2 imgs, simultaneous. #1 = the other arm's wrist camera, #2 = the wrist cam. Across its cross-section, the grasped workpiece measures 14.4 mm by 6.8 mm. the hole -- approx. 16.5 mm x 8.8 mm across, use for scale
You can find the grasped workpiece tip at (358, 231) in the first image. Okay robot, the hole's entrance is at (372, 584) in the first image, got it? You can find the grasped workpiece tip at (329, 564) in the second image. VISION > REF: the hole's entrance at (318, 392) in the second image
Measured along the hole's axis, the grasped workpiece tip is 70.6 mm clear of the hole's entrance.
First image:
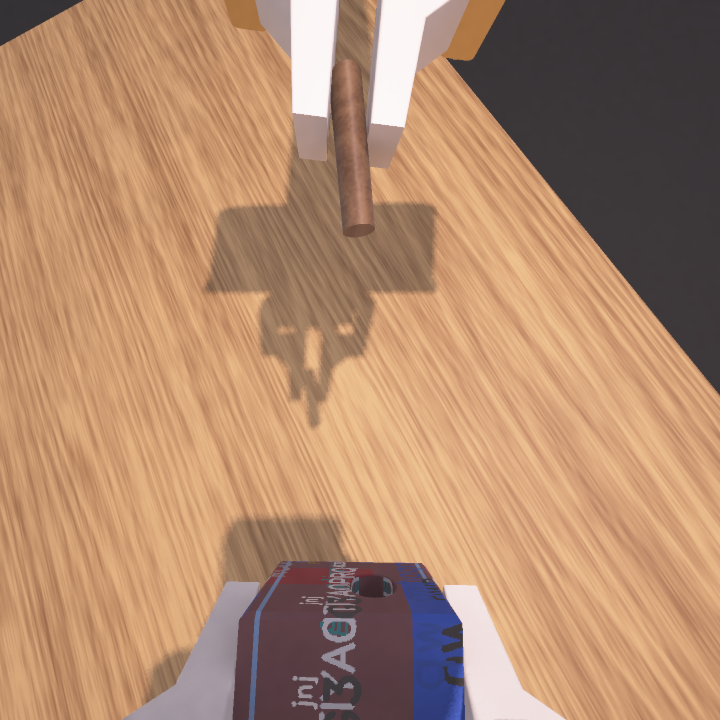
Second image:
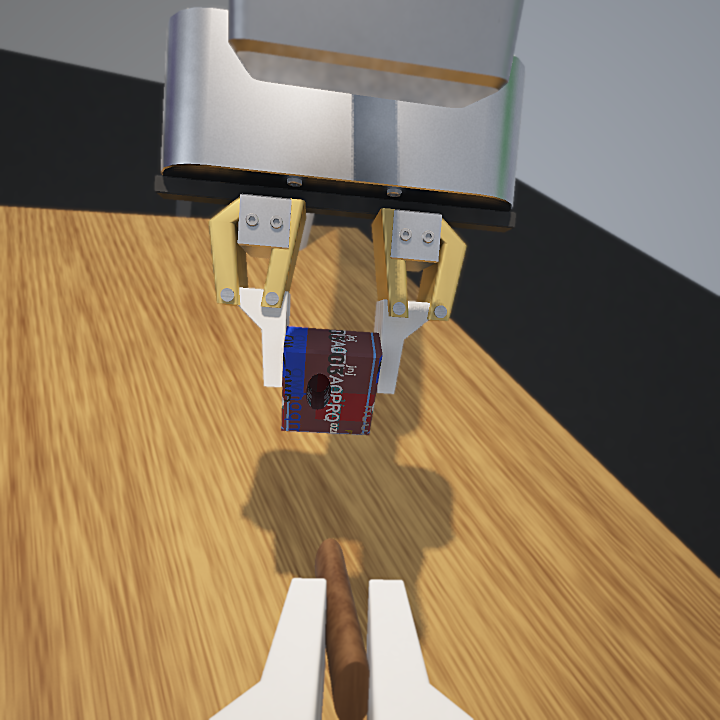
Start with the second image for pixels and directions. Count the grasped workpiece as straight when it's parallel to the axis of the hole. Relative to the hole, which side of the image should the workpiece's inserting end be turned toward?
Right
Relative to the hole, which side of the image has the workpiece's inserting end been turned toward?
Left
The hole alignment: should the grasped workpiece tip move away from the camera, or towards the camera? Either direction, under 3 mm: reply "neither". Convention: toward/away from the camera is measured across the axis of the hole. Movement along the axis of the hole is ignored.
away
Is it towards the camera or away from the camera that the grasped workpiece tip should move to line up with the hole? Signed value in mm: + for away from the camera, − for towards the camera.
4
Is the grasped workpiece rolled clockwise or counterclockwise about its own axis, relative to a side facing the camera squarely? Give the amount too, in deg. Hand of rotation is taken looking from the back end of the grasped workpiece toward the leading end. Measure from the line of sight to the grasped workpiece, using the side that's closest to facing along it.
8.7° clockwise
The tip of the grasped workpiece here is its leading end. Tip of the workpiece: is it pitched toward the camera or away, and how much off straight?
Away, 16.5°
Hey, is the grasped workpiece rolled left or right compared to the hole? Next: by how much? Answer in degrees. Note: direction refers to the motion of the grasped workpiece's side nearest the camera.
3.2° left
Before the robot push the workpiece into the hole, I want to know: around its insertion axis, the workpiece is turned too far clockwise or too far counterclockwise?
Too far counterclockwise
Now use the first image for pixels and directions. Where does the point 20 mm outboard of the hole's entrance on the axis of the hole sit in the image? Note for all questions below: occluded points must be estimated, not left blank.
(373, 476)
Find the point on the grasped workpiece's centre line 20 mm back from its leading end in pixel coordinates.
(350, 133)
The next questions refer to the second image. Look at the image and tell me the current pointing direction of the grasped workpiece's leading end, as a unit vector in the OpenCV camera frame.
[-0.19, -0.29, 0.94]
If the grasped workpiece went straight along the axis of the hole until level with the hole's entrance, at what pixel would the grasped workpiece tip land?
(330, 383)
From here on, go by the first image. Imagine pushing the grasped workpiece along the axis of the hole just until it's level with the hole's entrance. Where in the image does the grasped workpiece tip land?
(351, 590)
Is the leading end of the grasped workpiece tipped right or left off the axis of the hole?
right
